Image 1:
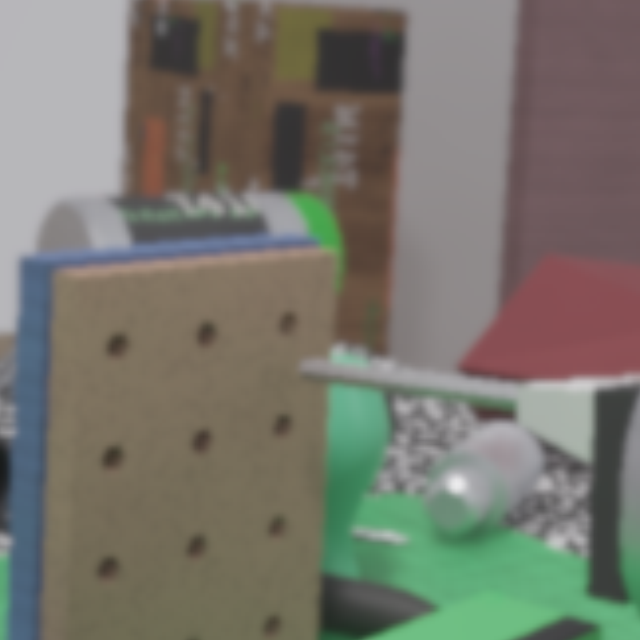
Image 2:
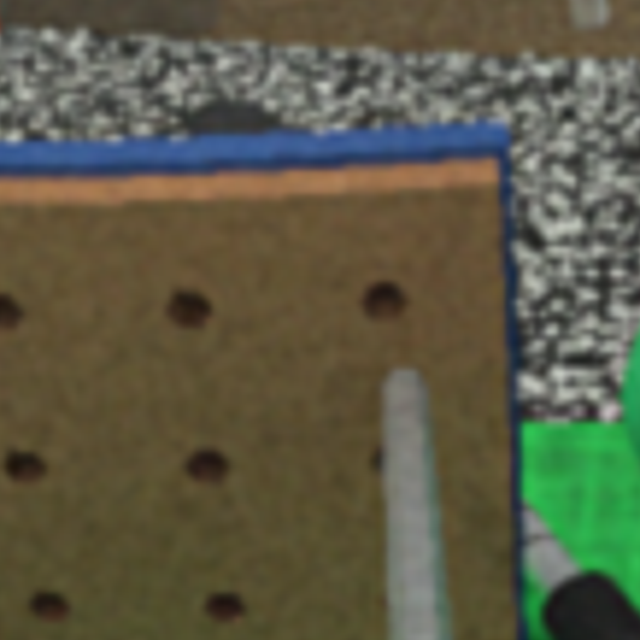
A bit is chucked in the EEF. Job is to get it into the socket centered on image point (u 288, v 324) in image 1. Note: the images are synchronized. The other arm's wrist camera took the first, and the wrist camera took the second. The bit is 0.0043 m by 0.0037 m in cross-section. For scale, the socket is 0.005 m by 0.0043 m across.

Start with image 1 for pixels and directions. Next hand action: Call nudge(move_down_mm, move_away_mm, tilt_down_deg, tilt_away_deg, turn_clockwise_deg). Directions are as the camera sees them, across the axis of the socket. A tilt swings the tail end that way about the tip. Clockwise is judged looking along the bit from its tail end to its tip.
nudge(-6.9, -3.5, 5, 1, -4)
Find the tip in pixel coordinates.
[306, 369]
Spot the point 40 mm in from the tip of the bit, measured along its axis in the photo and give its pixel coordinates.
[486, 393]
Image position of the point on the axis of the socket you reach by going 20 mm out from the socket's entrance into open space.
[372, 343]
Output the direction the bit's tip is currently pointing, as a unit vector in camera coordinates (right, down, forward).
[-0.76, -0.04, 0.65]
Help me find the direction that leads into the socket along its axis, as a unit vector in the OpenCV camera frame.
[-0.75, -0.13, 0.65]
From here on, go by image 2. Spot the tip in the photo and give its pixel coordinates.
[405, 386]
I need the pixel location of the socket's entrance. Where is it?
[384, 302]
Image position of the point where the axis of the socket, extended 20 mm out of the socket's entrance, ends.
[385, 402]
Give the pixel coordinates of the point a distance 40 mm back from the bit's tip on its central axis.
[418, 598]
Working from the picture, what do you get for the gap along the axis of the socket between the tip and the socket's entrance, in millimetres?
3.5 mm
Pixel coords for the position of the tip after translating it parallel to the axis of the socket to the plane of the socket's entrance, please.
[404, 369]
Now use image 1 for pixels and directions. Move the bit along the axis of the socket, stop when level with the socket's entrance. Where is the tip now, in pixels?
[292, 366]
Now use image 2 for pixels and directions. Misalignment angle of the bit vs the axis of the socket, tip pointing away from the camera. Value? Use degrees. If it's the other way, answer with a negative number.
+5
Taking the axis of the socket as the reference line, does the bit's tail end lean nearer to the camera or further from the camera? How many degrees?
Nearer, 5°
